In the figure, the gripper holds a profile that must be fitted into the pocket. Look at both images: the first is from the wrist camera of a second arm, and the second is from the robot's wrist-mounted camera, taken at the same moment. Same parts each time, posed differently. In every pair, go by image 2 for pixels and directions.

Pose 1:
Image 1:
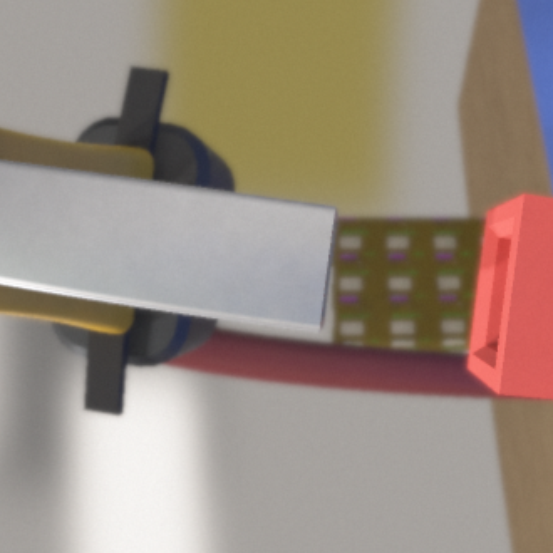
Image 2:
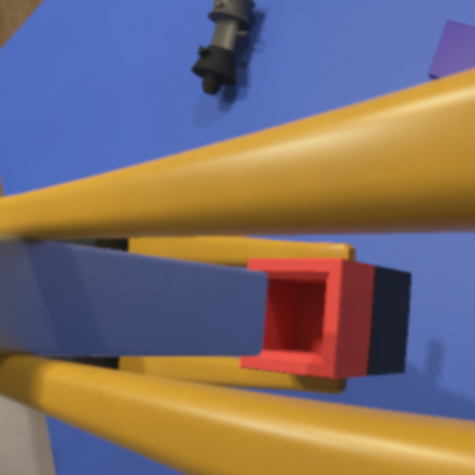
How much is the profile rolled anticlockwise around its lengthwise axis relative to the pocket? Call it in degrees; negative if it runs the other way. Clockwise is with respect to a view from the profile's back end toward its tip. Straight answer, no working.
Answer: 0
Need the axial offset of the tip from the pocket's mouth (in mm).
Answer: 28.0 mm

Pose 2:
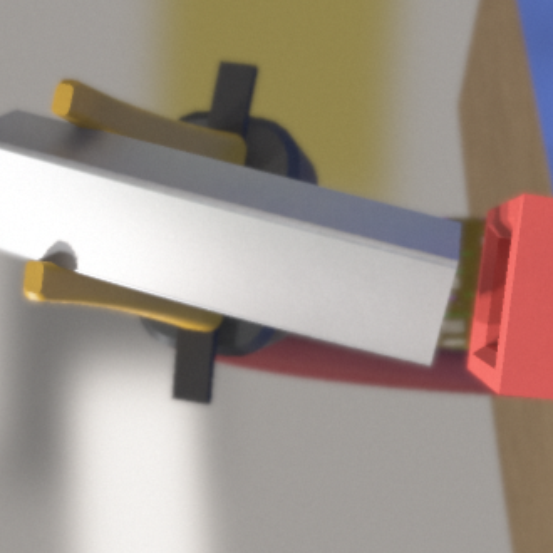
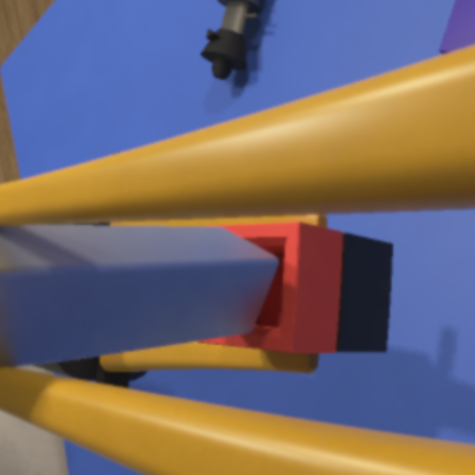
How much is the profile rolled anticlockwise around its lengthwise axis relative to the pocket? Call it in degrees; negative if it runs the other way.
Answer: -25
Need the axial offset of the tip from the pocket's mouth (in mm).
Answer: 7.5 mm
